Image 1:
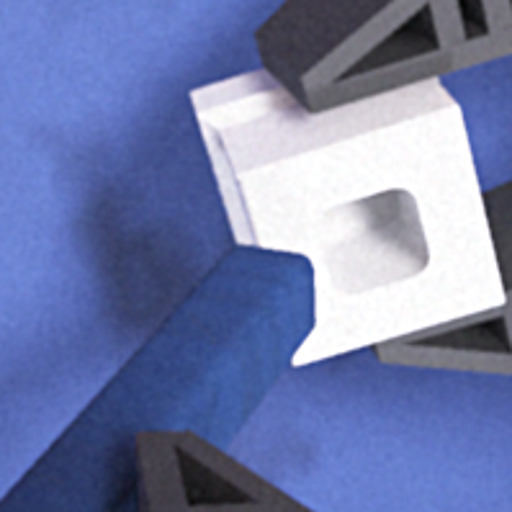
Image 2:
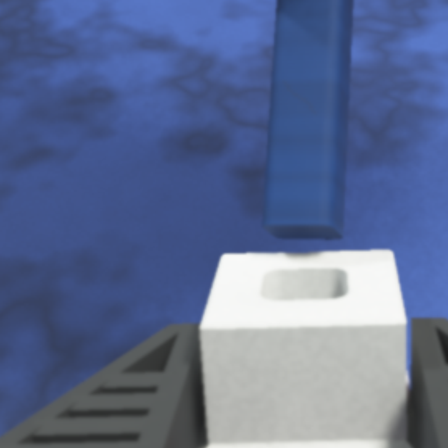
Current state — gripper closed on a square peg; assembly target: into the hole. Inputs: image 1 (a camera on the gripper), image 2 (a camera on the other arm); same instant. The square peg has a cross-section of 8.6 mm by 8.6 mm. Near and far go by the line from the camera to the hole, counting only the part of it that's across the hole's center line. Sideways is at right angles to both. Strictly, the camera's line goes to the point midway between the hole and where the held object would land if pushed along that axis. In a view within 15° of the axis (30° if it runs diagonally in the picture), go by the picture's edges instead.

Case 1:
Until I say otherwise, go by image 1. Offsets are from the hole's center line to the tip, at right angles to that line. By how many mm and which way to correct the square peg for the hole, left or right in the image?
10 mm right
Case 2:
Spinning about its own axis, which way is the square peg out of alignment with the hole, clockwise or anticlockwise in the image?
It's out clockwise.
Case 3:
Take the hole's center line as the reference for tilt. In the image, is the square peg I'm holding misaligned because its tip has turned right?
Yes
